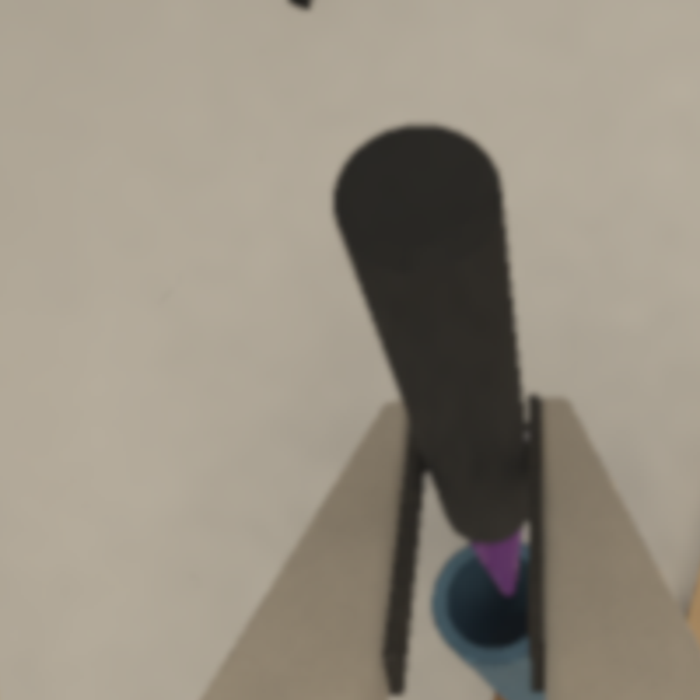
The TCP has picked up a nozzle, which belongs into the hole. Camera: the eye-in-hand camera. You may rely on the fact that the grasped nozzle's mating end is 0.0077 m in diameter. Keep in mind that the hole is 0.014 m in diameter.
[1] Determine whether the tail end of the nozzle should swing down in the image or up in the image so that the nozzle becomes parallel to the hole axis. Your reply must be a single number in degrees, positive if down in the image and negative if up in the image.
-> -0.5

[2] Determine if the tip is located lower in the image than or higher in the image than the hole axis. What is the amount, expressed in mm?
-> 0 mm

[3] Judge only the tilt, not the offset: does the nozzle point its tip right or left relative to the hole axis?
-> left

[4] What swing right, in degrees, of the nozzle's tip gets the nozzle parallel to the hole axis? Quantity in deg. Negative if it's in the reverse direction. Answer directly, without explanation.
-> 5.2

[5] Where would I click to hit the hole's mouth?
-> (495, 599)

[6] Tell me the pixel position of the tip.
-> (508, 589)

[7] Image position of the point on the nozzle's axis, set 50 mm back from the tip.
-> (479, 466)

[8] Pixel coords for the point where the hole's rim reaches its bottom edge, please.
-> (494, 649)

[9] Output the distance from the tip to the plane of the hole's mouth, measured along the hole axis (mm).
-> 4 mm

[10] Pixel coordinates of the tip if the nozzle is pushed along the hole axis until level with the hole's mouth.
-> (512, 596)

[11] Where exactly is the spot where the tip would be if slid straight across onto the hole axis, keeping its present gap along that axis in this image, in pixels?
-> (490, 592)
